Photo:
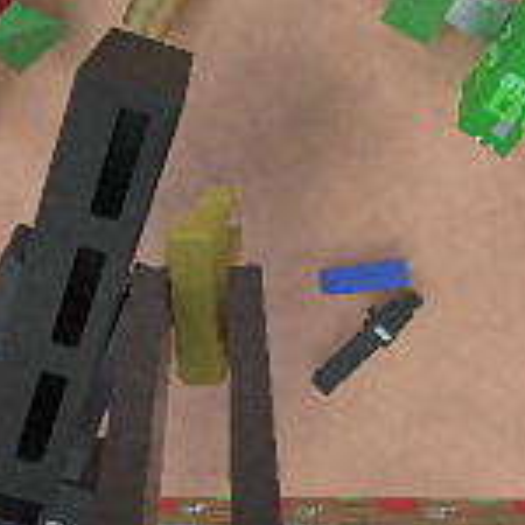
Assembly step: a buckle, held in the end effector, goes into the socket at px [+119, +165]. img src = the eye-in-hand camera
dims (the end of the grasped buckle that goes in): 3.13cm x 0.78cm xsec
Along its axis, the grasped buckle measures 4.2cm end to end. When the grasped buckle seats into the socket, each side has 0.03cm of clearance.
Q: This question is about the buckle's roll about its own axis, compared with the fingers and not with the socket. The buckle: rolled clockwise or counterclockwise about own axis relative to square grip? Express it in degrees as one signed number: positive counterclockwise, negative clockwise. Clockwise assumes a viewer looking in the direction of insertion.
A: 3.9
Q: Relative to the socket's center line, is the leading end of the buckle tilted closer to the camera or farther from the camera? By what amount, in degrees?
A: farther, 0.9°
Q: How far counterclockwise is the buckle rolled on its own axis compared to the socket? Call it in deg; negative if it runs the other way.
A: 23.1
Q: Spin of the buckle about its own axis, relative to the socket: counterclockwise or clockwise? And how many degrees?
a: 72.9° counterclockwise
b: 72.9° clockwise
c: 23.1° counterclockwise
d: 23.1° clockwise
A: c
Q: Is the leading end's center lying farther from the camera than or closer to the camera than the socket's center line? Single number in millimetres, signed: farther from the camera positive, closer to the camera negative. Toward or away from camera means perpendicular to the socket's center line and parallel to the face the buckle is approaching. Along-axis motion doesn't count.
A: 11.2
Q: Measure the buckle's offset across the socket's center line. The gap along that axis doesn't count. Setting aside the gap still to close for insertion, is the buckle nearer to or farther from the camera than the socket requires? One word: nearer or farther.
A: farther
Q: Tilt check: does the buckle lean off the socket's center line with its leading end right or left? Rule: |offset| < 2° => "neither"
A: right
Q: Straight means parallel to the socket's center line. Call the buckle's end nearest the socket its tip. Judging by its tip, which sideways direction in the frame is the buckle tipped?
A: Right
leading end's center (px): (227, 236)
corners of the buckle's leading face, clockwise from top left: (208, 185), (237, 184), (246, 285), (217, 285)
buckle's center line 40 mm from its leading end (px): (196, 309)
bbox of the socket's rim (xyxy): [87, 105, 151, 222]
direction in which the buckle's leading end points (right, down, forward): [0.14, -0.23, 0.96]
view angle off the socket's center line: 21.6°
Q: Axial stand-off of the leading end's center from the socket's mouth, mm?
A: Can't tell exactly from this far: roughly 0 to 16 mm. A closer look would settle it.
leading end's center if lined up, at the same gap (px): (114, 177)
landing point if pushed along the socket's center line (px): (227, 221)
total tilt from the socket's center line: 10.0°
